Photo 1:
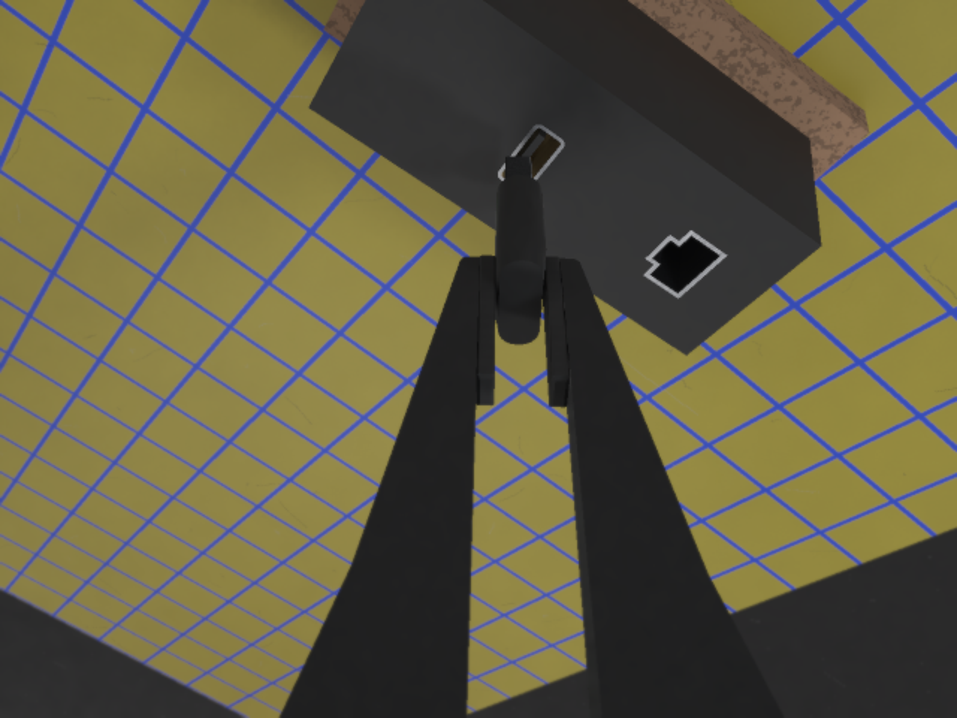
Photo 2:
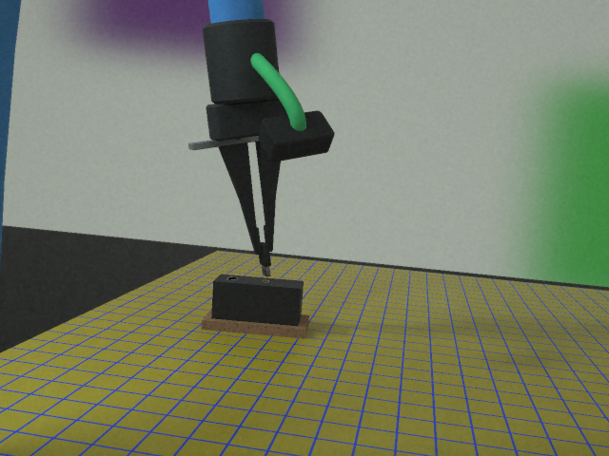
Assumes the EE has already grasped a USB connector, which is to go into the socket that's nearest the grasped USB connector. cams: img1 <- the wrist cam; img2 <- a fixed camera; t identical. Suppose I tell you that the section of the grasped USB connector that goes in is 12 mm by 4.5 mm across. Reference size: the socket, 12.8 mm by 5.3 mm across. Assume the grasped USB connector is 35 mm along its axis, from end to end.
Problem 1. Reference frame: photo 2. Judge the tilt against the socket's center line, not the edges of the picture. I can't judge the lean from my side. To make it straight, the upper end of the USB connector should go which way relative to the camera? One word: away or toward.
away

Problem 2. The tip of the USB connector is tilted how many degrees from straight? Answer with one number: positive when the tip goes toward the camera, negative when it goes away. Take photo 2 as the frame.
-6.2°

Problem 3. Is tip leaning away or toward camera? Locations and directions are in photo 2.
away

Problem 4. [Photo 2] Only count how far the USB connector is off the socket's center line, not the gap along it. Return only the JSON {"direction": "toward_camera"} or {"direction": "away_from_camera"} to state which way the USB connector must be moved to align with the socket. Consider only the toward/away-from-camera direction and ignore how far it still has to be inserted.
{"direction": "toward_camera"}

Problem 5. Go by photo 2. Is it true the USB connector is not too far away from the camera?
No

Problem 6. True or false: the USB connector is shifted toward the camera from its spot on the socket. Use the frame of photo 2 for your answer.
False

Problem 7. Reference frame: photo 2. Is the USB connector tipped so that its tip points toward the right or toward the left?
Its tip points toward the right.

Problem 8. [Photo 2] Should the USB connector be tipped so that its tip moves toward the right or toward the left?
Its tip should move toward the left.

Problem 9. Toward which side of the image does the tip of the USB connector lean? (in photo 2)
Right

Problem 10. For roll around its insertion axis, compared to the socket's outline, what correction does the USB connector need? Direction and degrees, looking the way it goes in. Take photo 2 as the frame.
Clockwise 31.4°

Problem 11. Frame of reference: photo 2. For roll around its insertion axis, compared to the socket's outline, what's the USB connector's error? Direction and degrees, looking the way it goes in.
Counterclockwise 31.4°
